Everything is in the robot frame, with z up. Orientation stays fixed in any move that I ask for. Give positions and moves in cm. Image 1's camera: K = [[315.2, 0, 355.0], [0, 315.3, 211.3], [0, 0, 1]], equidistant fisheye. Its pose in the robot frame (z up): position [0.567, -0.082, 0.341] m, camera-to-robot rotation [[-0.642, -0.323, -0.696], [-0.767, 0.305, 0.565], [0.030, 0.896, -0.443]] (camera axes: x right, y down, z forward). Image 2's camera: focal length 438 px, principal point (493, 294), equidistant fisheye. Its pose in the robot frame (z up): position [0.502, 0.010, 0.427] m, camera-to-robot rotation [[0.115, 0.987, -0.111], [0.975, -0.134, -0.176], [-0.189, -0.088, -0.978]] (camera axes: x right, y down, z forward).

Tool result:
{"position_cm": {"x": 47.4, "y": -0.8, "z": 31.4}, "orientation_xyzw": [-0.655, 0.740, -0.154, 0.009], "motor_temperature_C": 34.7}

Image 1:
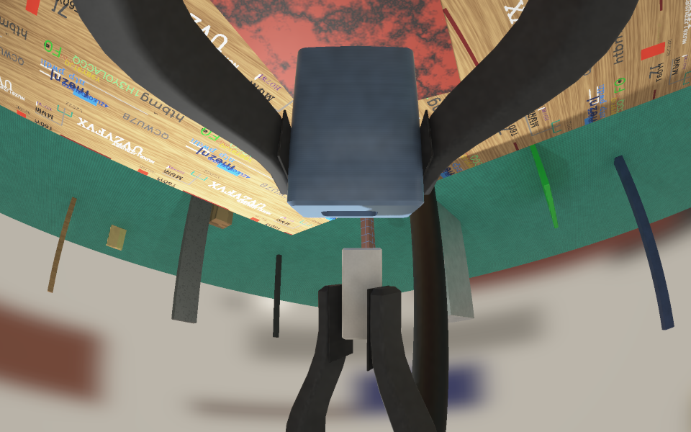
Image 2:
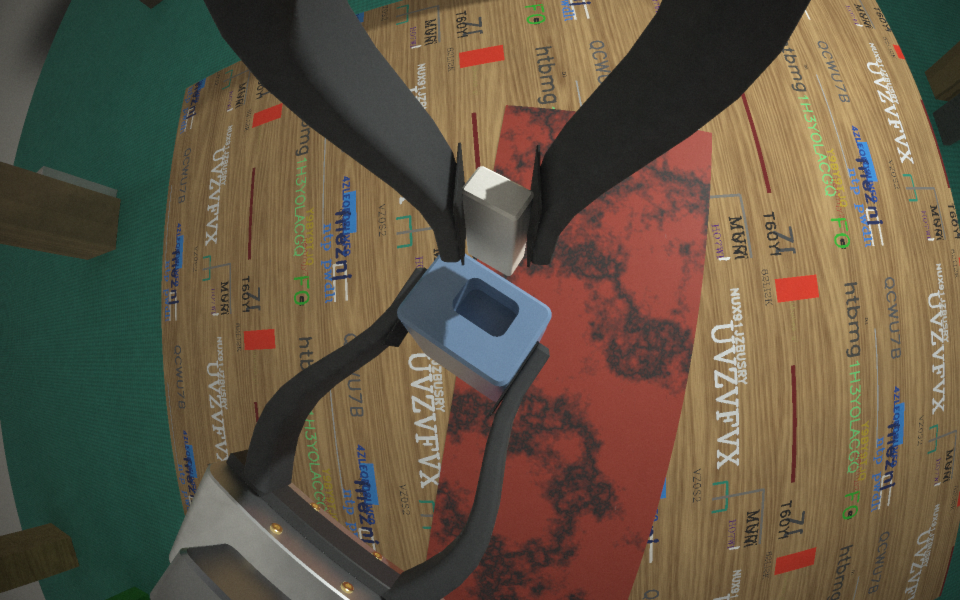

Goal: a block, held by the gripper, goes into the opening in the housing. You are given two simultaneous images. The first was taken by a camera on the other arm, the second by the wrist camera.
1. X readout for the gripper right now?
47.4
